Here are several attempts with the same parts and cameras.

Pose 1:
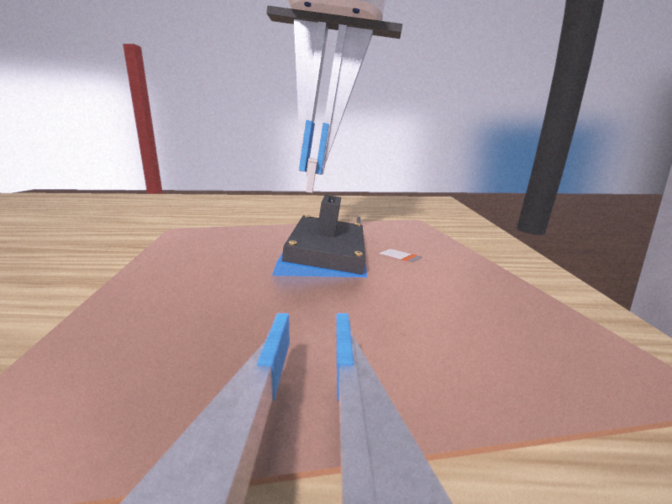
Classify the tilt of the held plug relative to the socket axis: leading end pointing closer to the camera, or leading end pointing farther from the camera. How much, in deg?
closer, 3.3°
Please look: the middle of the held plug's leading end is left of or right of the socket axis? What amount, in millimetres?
left, 18.9 mm
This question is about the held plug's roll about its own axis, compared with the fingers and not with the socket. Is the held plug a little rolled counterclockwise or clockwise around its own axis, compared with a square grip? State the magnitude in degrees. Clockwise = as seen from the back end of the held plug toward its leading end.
counterclockwise, 9.1°
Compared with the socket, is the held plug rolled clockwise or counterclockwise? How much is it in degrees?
counterclockwise, 4.1°
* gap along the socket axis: 3.3 mm

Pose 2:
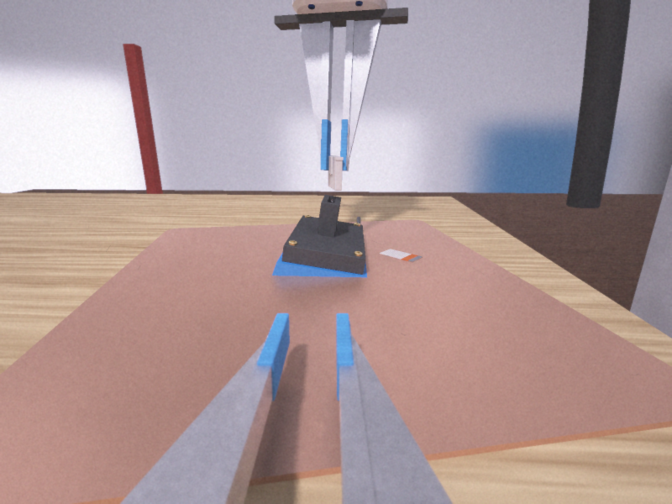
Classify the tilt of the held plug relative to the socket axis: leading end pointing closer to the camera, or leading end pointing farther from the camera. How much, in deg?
closer, 0.3°
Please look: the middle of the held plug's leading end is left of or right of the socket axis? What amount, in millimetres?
right, 0.8 mm
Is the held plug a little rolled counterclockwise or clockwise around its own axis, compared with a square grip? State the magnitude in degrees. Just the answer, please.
counterclockwise, 26.6°
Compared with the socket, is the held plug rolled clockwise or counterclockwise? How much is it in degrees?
counterclockwise, 16.5°
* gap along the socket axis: 7.9 mm

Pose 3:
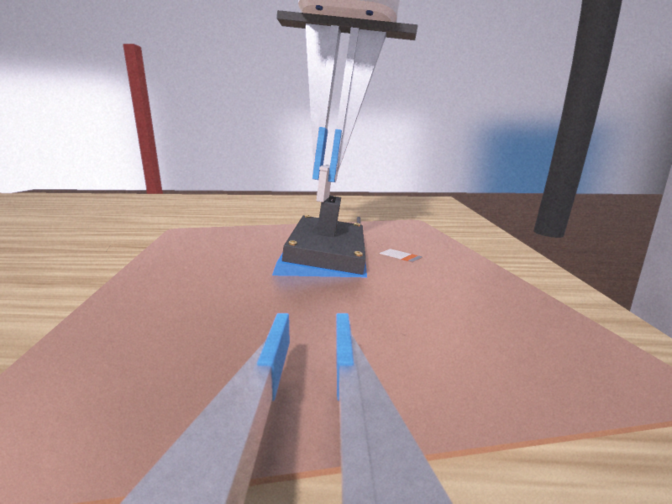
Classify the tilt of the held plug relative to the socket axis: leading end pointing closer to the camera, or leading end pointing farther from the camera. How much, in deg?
closer, 0.2°
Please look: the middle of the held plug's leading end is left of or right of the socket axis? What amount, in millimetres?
left, 7.1 mm
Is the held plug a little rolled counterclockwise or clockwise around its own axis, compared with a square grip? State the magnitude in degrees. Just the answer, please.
0.0°
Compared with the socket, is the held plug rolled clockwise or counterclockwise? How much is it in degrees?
clockwise, 6.2°
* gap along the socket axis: 0.2 mm

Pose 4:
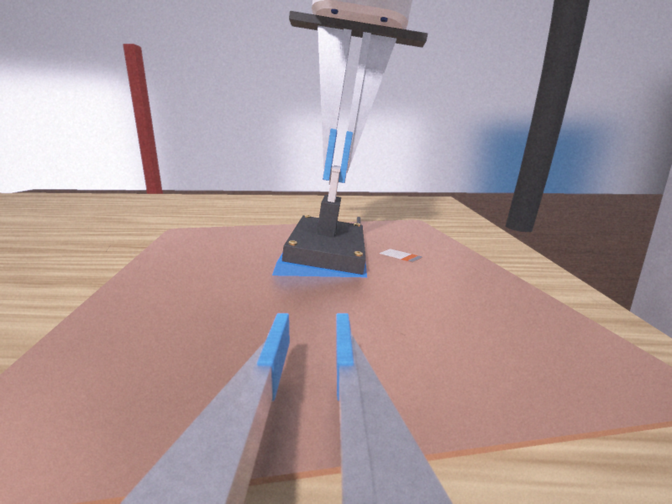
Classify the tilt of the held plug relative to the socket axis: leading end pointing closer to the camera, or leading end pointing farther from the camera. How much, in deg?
0.0°
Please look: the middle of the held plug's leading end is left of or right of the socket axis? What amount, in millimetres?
0.0 mm
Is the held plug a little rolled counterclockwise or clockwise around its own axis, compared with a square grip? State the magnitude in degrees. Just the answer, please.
0.0°
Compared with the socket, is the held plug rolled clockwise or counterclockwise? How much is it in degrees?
0.0°
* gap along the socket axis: 0.2 mm

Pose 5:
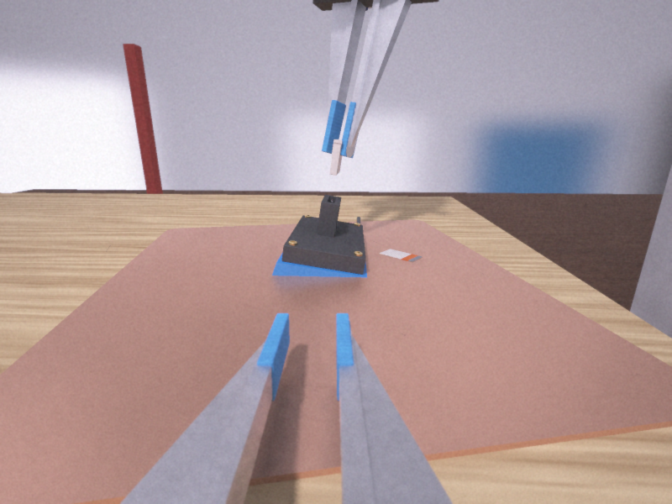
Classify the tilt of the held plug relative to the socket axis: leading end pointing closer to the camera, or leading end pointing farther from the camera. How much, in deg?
0.0°
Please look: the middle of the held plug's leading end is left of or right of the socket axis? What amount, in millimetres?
left, 0.9 mm
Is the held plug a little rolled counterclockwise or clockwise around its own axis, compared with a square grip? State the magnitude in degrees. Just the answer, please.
counterclockwise, 31.8°
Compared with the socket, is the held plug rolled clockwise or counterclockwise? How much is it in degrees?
clockwise, 3.2°
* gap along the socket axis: 20.6 mm

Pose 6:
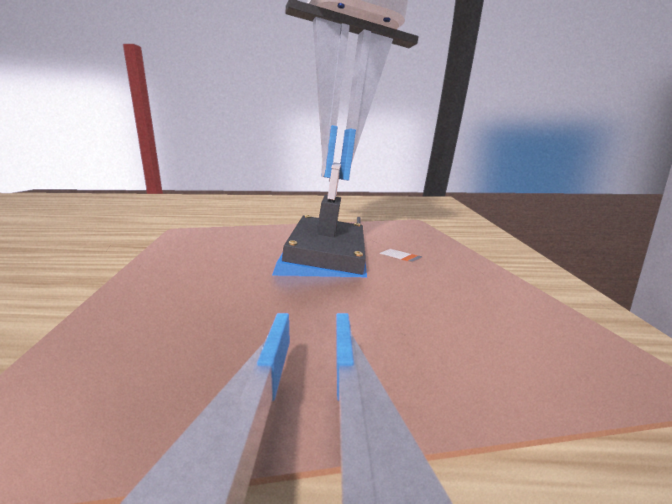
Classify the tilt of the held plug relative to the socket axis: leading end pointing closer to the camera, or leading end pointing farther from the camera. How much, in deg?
farther, 0.3°
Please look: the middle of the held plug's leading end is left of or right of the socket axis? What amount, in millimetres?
left, 0.2 mm
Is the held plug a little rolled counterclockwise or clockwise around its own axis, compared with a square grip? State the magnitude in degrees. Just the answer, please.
clockwise, 21.3°
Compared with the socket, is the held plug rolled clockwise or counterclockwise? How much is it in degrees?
clockwise, 0.8°
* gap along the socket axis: 2.4 mm

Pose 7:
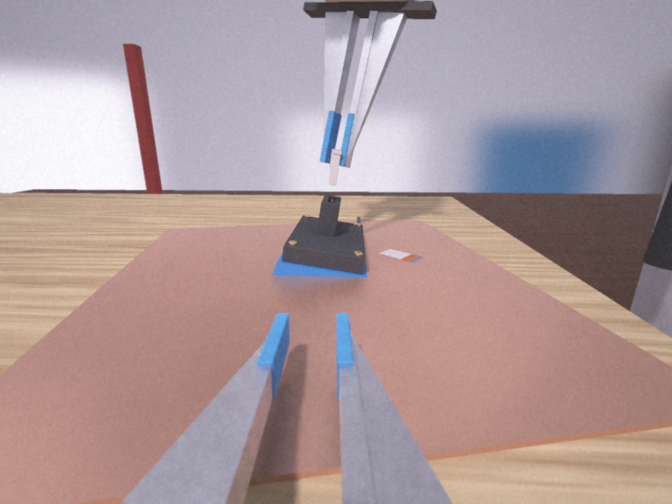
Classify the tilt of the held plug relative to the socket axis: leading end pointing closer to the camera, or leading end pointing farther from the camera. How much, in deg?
0.0°
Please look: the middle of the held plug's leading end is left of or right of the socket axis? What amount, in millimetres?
left, 1.7 mm
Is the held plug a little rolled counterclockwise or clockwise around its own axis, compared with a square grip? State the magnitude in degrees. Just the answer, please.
counterclockwise, 29.0°
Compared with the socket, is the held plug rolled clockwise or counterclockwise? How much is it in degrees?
counterclockwise, 3.5°
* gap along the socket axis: 12.9 mm
